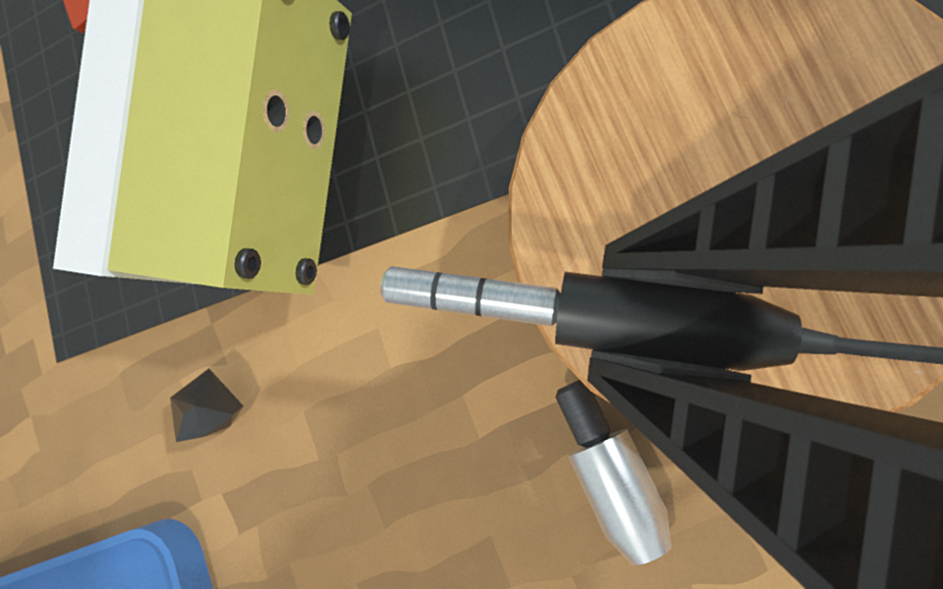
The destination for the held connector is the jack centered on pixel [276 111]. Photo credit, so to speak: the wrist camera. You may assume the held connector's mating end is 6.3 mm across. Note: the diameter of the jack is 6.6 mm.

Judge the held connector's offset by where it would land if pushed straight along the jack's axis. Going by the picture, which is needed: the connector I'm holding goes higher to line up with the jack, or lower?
higher
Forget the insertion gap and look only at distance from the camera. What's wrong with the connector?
Too close to the camera.
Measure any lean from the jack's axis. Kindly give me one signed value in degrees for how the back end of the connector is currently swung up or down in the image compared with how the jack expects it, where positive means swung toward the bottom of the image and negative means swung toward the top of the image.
+2°
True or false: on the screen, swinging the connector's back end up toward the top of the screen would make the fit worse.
False
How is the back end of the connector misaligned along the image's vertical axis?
Tilted down
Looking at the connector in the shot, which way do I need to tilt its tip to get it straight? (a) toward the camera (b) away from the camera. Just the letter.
b
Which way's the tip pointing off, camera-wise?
Toward the camera.
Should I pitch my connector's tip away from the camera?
Yes.
